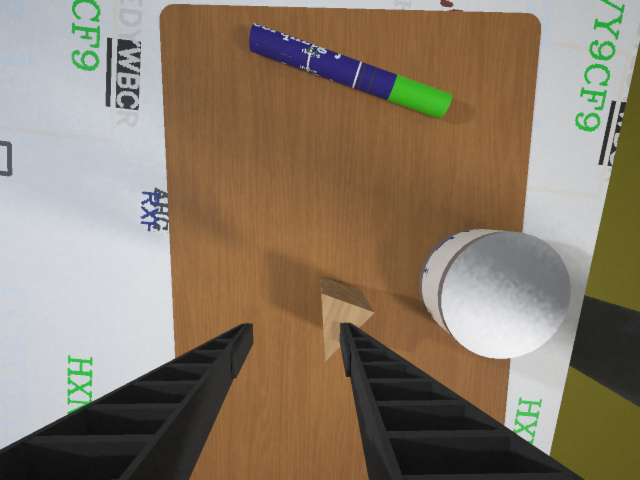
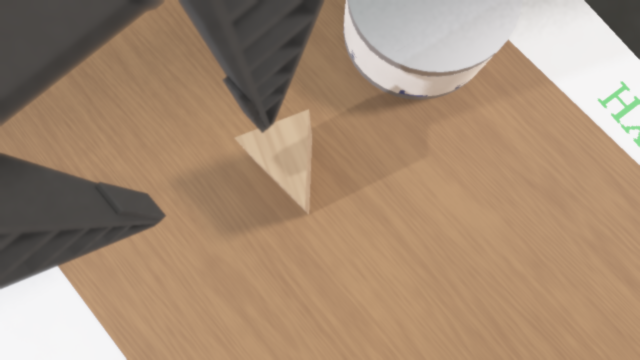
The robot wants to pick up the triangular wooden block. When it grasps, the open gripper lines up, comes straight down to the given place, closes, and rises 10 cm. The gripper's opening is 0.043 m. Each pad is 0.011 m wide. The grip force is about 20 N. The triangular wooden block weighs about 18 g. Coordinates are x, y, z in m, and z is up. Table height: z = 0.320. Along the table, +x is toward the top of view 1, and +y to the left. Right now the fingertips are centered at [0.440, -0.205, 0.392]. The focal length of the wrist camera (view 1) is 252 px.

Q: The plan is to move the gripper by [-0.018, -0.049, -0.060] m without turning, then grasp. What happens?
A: A finger hits the triangular wooden block on the way in.

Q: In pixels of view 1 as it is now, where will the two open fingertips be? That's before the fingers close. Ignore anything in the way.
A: [340, 318] and [397, 318]

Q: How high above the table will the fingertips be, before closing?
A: 0.012 m

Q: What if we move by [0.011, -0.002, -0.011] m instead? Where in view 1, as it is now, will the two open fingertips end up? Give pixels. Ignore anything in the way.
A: [261, 304] and [341, 303]

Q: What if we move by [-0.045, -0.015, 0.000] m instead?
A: [283, 415] and [366, 414]

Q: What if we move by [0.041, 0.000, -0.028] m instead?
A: [263, 245] and [335, 244]

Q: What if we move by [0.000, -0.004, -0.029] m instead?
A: [272, 311] and [342, 310]
